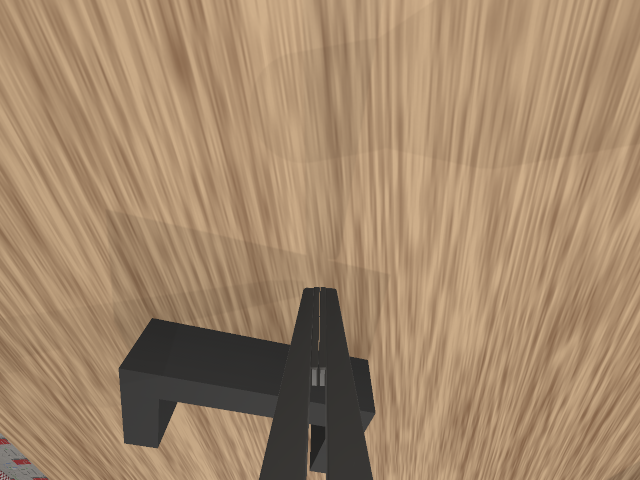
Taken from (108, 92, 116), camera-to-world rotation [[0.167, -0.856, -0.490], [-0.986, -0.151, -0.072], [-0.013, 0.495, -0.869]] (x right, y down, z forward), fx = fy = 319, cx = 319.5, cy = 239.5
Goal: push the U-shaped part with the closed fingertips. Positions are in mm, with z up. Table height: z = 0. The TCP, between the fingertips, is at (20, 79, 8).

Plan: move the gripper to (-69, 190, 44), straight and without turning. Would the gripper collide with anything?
Yes.

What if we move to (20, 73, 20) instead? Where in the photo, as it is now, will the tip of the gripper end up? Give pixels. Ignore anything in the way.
(333, 315)

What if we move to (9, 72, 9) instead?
(329, 316)

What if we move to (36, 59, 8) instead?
(374, 271)

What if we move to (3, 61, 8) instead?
(351, 328)
